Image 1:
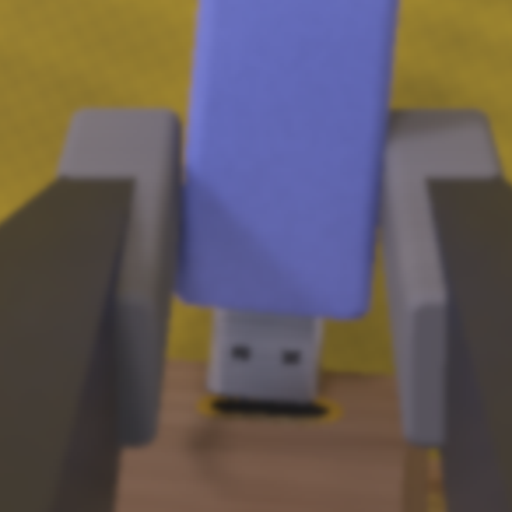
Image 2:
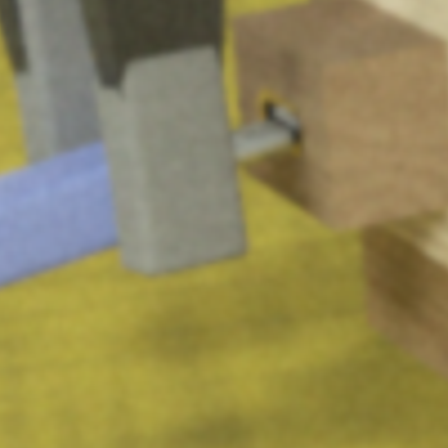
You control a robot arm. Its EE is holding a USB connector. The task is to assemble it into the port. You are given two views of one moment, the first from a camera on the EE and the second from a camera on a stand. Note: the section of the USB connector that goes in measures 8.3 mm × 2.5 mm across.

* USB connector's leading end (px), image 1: (261, 395)
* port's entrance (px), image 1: (269, 408)
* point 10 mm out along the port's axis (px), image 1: (269, 278)
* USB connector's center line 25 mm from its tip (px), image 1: (293, 55)
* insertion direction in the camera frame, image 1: [0.00, 0.98, 0.22]
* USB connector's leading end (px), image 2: (279, 134)
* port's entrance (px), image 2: (281, 121)
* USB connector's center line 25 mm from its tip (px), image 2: (26, 222)
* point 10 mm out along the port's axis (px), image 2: (182, 142)
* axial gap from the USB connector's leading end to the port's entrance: 0.6 mm
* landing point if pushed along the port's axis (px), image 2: (285, 132)
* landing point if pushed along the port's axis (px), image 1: (261, 403)
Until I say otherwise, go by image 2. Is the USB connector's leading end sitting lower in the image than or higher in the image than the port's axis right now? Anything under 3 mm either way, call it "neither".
neither
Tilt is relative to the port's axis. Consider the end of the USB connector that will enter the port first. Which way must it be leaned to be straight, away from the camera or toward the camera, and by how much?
Away from the camera, 6°
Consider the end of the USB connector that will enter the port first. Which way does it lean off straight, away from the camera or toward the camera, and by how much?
Toward the camera, 6°
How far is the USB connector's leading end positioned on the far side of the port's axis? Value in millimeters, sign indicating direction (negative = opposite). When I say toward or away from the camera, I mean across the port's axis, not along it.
-0.4
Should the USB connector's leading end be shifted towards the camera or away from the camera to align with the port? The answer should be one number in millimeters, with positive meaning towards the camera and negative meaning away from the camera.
-0.4
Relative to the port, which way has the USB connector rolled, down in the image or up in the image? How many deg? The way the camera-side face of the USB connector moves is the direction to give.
up, 10 deg
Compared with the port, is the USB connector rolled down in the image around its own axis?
no
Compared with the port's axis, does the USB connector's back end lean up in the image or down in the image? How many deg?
down, 7 deg
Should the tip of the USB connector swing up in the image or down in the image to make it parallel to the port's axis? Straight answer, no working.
down
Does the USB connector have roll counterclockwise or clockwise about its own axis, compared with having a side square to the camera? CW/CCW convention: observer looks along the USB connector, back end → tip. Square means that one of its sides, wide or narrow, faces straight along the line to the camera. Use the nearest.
clockwise
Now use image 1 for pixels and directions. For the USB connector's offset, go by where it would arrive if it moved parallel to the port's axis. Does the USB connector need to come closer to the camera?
Yes.
